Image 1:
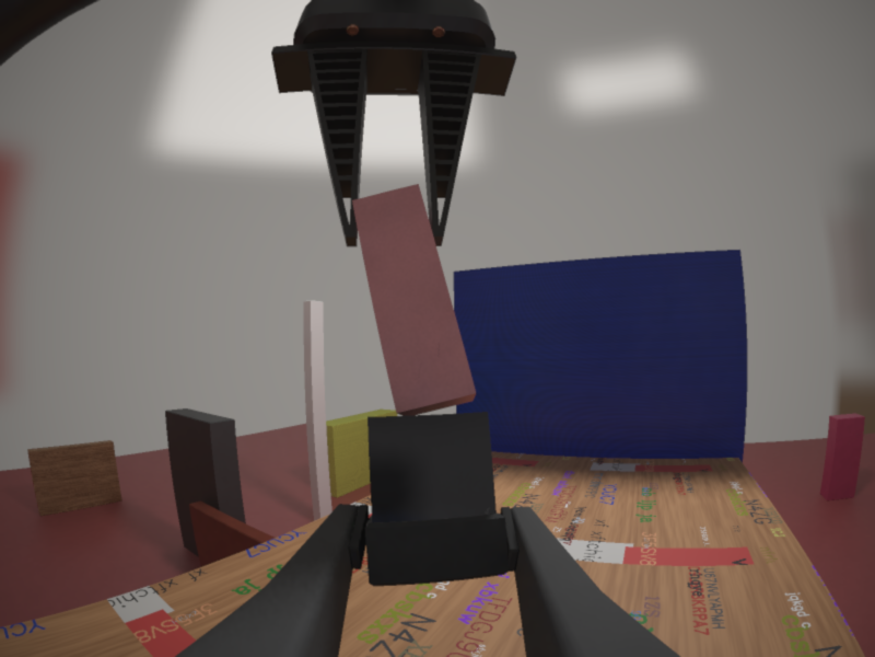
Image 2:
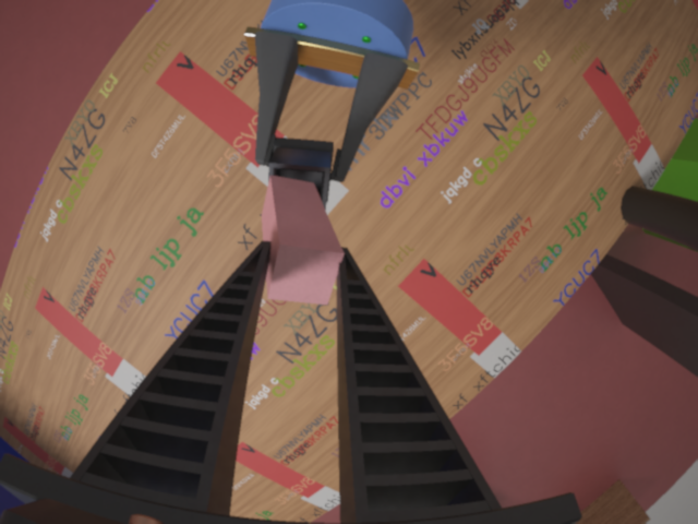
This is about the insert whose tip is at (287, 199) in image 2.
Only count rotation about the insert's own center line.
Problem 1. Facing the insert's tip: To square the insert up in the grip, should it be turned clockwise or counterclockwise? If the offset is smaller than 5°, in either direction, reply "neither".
clockwise
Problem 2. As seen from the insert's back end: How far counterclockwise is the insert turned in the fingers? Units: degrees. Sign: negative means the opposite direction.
-10
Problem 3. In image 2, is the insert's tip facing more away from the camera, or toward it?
away
